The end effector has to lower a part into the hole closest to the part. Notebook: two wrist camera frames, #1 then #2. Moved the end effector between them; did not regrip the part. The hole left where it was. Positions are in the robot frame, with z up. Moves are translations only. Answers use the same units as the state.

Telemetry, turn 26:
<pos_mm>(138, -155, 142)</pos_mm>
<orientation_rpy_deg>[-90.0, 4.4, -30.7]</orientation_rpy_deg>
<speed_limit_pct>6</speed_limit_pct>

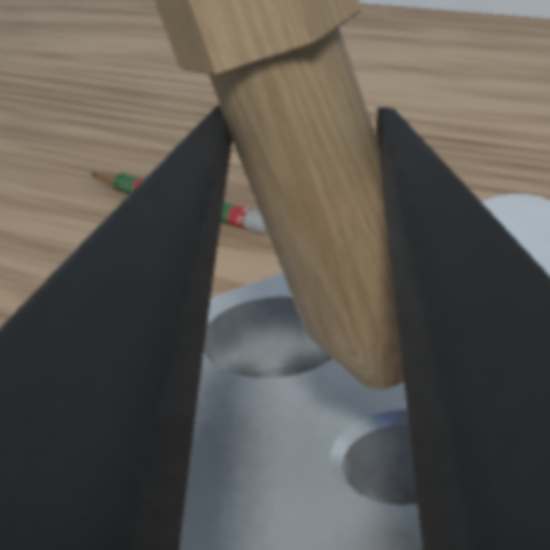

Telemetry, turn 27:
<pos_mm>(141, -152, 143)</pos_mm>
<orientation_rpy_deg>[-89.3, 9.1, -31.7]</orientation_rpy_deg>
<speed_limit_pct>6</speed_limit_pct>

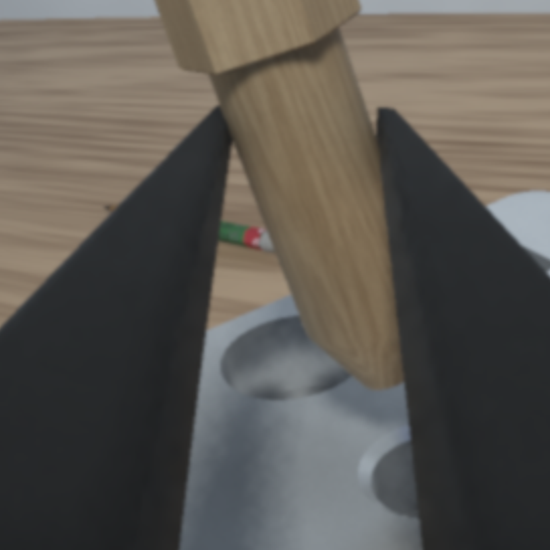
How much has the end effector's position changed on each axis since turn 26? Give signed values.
(3, 3, 1)
